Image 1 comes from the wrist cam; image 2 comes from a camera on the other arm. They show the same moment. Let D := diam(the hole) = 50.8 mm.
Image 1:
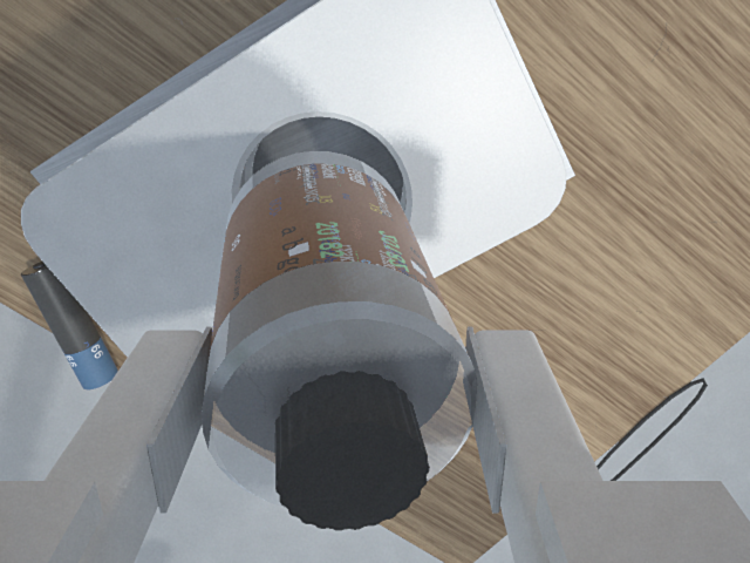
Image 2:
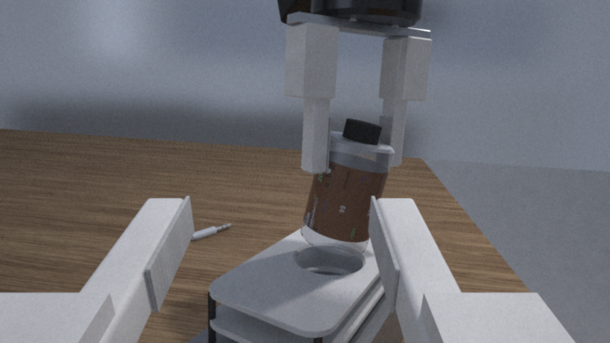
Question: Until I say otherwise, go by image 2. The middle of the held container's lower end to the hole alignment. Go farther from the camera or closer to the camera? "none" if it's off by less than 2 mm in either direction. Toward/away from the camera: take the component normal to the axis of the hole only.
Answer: Farther

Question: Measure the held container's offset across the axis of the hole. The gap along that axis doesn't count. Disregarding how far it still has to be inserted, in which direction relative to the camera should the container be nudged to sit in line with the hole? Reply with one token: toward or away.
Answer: away

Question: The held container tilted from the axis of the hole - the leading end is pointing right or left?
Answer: Left

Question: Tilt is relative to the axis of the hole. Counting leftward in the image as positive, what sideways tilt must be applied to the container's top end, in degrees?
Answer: 10°

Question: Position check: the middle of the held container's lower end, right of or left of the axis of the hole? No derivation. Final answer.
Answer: Right

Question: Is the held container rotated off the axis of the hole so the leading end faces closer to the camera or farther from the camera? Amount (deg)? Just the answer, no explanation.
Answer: 0 deg
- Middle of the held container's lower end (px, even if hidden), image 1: (316,233)
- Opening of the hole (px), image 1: (322,204)
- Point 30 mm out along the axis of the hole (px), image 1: (313,240)
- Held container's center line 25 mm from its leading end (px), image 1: (323,278)
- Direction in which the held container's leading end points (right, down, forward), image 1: [-0.15, -0.51, 0.85]
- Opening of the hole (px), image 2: (329,257)
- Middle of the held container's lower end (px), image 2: (332,240)
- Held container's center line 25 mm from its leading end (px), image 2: (341,209)
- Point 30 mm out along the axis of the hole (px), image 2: (331,219)
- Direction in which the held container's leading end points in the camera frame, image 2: [-0.22, 0.95, 0.23]
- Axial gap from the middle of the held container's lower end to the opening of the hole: 15.2 mm
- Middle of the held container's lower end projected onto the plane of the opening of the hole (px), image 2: (331,259)
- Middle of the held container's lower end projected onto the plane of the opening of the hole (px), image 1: (321,216)

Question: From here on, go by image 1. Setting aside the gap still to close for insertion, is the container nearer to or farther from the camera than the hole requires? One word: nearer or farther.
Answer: farther

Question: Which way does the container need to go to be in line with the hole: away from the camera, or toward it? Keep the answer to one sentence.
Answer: It needs to go toward the camera.
